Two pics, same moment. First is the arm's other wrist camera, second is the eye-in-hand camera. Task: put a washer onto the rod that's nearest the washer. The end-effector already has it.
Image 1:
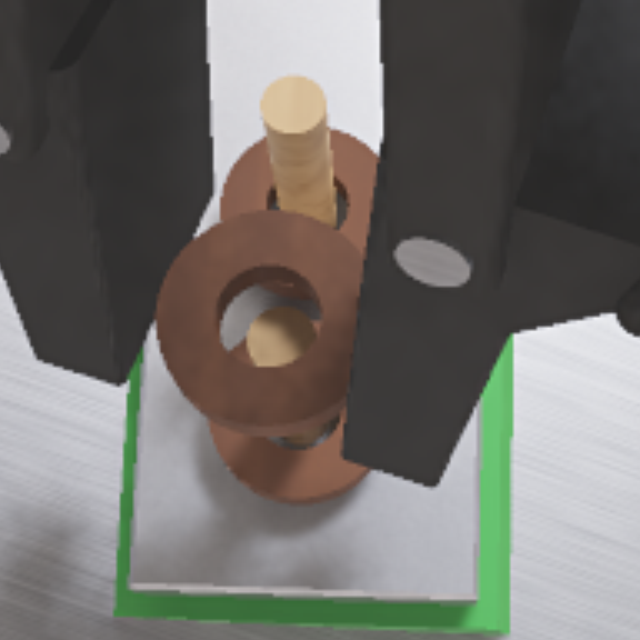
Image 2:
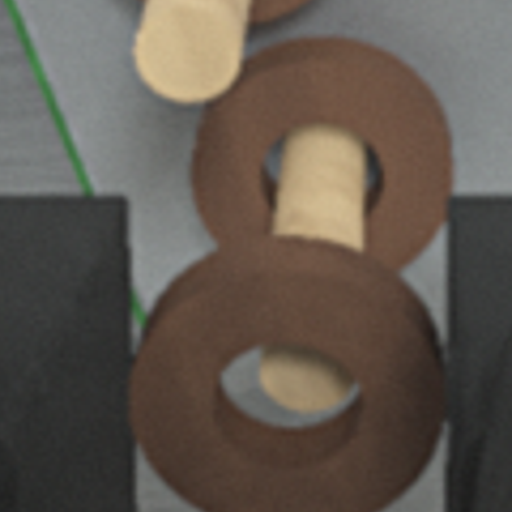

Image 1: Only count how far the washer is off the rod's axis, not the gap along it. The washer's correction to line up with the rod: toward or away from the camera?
Toward
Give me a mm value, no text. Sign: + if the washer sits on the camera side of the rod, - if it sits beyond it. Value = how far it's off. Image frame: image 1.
-1
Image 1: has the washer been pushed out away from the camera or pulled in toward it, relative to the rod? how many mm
pushed out away from the camera, 1 mm
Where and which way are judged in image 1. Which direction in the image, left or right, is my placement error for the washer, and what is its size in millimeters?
Left, 1 mm
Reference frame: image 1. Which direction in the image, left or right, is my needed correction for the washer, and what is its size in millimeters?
Right, 1 mm
